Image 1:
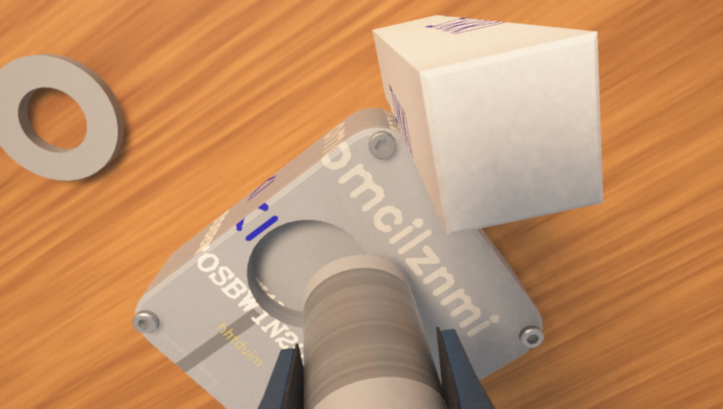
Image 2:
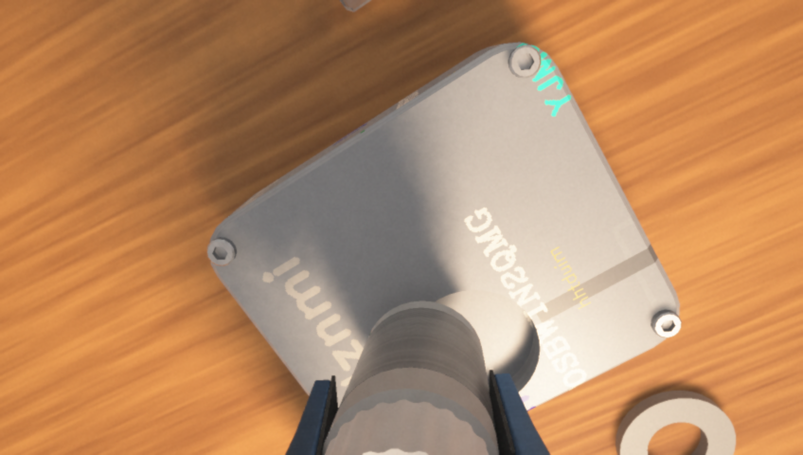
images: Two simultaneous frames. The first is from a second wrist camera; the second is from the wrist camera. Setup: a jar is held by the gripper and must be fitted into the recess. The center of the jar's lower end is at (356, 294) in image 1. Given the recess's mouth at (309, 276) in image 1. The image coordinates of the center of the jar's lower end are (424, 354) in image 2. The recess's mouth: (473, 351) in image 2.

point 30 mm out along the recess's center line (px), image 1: (298, 354)
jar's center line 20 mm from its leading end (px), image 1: (366, 356)
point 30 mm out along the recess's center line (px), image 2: (490, 435)
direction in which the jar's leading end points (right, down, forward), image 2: [0.09, -0.16, 0.98]
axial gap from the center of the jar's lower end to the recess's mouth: 6.3 mm
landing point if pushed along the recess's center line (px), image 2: (423, 341)
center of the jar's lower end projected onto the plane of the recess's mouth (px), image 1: (356, 281)

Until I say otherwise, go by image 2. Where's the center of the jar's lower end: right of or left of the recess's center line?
left

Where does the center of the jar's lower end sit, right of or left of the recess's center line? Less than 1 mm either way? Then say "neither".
left

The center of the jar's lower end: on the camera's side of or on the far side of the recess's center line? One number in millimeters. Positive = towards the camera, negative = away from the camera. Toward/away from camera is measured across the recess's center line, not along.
4.2

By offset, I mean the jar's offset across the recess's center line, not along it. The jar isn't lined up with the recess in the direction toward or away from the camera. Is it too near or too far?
Too near

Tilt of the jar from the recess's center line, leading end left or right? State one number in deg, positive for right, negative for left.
3

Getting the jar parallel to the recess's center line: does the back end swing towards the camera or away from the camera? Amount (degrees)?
8 degrees away

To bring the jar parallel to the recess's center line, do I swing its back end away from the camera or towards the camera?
away
